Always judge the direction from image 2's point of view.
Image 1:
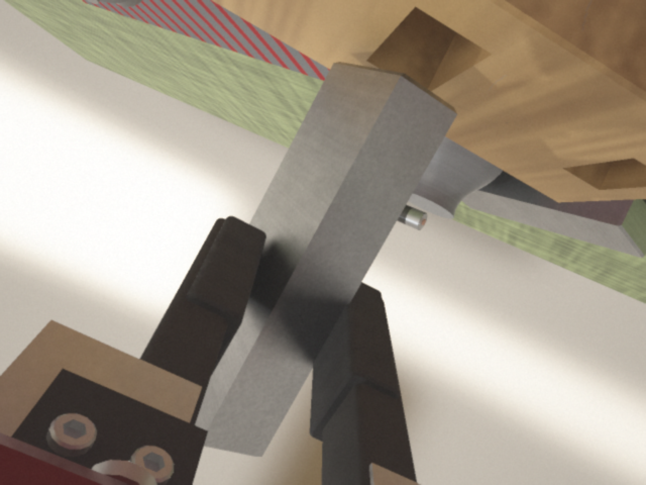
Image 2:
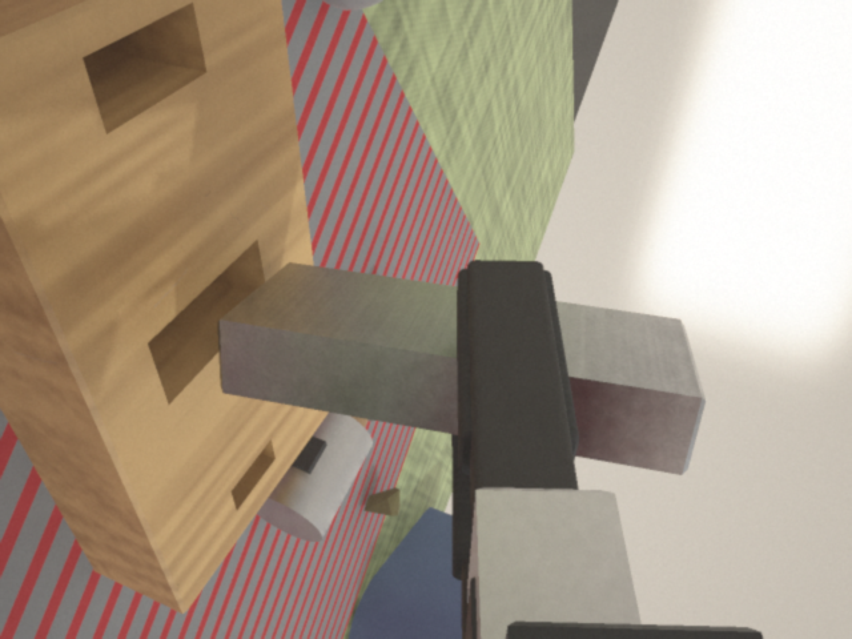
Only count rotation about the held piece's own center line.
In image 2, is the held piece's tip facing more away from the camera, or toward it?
Away
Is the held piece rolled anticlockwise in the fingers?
No
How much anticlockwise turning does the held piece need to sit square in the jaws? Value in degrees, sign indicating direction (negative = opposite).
+18
